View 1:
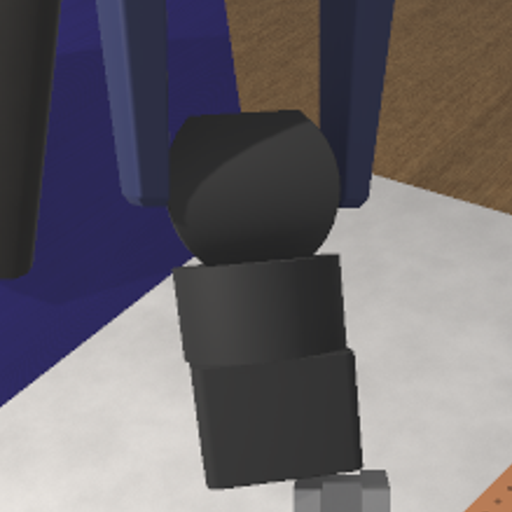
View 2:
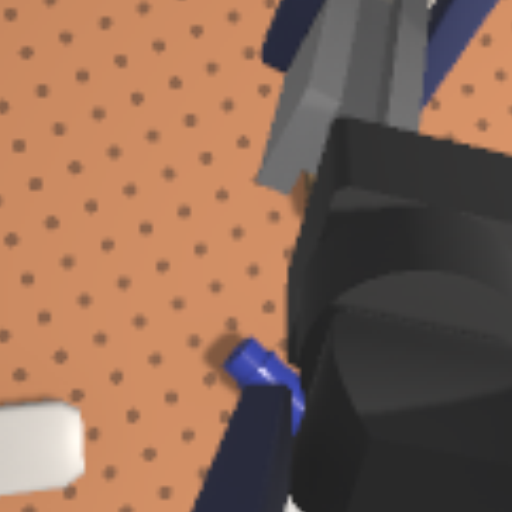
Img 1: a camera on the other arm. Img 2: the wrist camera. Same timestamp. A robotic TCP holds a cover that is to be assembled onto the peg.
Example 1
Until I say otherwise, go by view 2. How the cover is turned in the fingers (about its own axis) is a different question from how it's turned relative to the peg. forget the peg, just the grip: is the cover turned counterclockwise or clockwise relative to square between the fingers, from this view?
clockwise
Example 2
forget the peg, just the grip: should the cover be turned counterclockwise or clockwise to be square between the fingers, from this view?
counterclockwise
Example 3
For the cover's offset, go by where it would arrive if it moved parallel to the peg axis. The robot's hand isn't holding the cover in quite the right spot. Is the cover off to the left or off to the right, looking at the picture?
It's off to the right.
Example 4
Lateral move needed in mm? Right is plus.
-10.6 mm
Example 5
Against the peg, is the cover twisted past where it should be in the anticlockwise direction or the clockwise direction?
anticlockwise
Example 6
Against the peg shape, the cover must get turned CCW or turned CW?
CW
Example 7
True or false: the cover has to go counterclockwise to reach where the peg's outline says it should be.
False.
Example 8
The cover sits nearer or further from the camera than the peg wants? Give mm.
Further, 6.5 mm.
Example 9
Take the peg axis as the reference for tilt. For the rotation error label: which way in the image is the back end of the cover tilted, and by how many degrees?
Right, 6°
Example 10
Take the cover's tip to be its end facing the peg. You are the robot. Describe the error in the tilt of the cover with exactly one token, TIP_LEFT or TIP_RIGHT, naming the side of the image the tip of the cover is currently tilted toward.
TIP_LEFT
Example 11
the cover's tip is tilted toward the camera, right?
no
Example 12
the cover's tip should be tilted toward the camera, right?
yes
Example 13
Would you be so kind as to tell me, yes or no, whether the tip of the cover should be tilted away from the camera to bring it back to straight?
No
